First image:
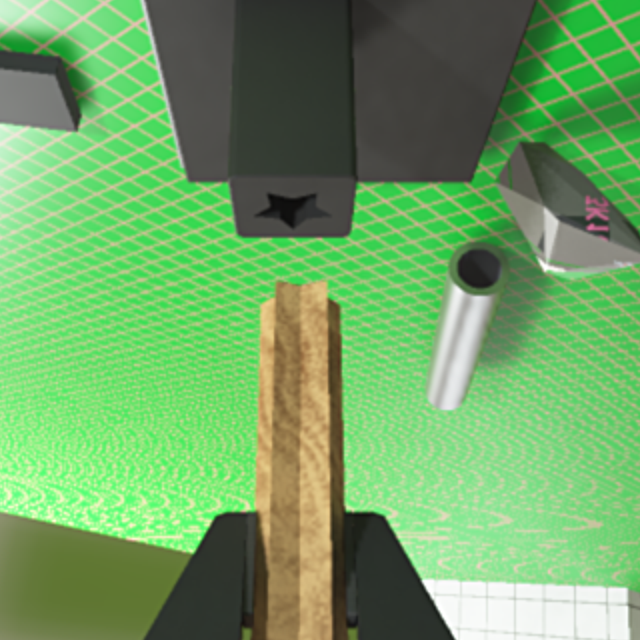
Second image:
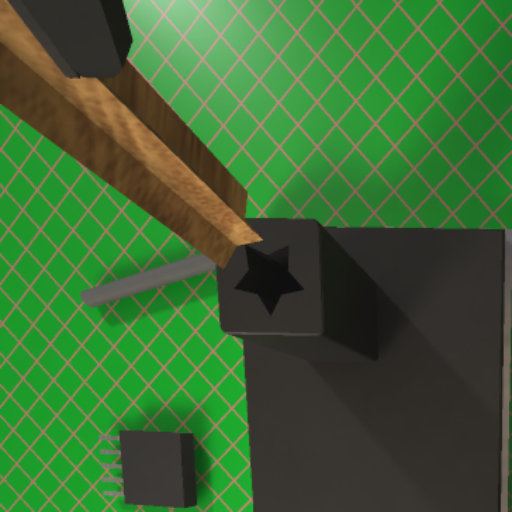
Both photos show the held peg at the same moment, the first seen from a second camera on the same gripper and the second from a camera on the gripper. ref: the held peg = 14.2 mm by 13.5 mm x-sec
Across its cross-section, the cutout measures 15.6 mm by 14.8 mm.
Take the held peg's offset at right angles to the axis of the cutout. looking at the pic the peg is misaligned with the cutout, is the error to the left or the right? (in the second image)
to the right

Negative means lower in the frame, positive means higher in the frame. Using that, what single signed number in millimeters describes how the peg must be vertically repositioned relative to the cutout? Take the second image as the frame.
-3 mm

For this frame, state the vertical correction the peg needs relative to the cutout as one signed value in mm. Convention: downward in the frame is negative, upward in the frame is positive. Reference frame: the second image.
-3 mm

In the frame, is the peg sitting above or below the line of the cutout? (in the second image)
Above

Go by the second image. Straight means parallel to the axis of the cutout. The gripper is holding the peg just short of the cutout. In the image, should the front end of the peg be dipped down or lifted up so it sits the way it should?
up

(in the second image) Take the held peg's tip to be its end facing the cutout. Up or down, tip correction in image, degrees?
Up 6°

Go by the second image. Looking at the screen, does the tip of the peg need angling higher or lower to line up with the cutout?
Higher
